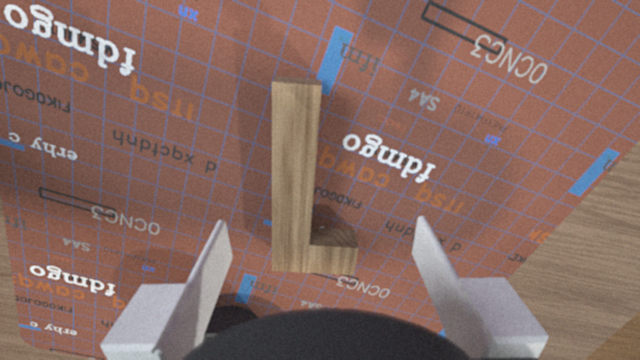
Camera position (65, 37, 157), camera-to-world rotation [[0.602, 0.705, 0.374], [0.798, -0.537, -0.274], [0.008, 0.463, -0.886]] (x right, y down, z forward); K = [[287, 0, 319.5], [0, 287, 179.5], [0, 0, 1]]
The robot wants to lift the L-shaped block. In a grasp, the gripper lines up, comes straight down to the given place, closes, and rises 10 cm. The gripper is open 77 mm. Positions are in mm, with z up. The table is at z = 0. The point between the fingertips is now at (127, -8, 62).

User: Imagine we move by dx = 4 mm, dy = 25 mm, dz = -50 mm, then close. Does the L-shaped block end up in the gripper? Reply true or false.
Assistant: false

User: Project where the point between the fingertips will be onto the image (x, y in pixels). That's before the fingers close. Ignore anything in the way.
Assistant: (360, 163)

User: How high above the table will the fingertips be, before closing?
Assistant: 12 mm

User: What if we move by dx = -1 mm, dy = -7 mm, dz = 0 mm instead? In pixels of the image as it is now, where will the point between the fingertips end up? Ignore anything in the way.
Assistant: (307, 243)

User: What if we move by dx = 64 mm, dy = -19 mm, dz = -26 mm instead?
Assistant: (359, 292)

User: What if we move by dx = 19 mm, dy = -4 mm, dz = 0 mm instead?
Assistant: (339, 268)

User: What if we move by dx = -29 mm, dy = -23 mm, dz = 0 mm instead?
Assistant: (232, 218)

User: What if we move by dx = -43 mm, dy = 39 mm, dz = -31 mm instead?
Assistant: (334, 80)

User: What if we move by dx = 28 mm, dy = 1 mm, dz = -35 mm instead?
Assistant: (352, 228)

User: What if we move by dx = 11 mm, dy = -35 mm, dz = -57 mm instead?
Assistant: (287, 216)

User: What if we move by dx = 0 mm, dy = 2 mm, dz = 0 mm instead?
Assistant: (326, 234)
